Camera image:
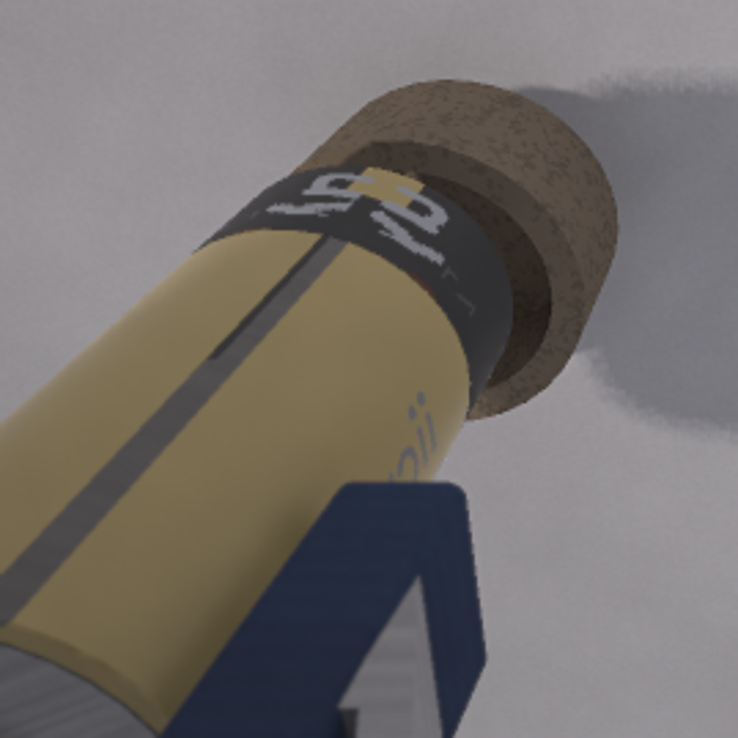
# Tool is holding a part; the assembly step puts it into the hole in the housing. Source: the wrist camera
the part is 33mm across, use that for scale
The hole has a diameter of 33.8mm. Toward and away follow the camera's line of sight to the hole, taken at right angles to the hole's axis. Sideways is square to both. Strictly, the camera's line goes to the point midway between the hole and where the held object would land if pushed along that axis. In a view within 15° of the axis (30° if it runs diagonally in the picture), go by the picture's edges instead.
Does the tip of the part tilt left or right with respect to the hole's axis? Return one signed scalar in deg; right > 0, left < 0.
1
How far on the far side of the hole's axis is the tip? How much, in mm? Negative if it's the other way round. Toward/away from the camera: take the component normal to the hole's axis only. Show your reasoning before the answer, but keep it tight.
Tip at [371, 292], hole at [418, 289]
Gap along the axis ≈ 11.5 mm
Pushed straight in, it lands at [410, 241]
Its miss has a component of 37.3 px closer to the camera
Scale that way ≈ 6.62 px/mm
Offset = 37.3 / 6.62 = 5.6 mm
Answer: -5.6
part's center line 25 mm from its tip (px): [257, 435]
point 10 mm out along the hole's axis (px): [386, 336]
